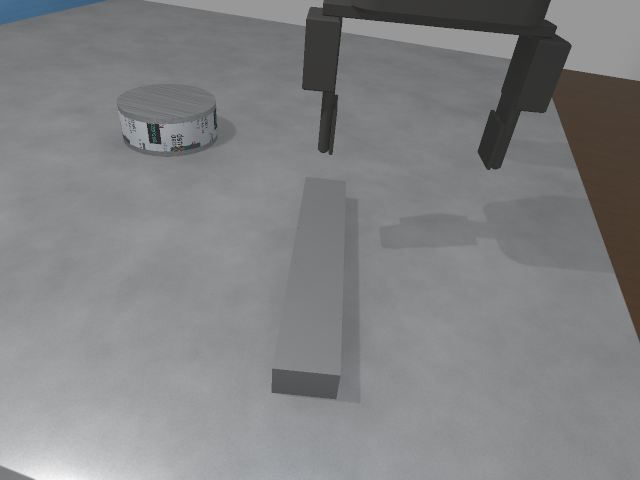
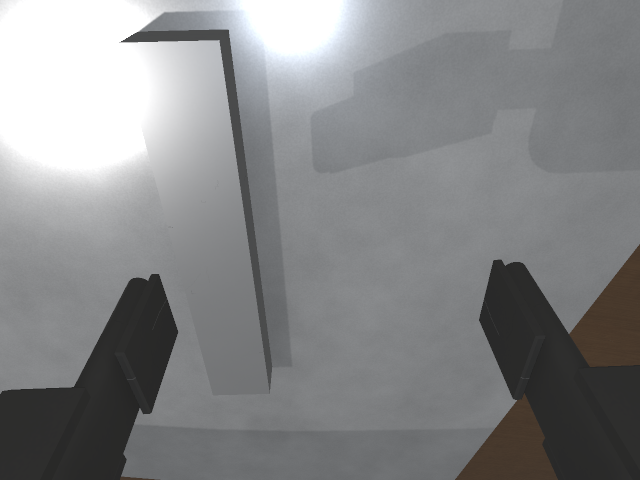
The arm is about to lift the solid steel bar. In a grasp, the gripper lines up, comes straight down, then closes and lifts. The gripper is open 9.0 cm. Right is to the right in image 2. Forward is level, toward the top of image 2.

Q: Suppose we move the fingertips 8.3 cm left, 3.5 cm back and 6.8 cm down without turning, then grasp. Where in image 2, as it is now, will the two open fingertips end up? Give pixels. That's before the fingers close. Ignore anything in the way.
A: [43, 258] and [239, 250]

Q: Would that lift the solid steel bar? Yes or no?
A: No
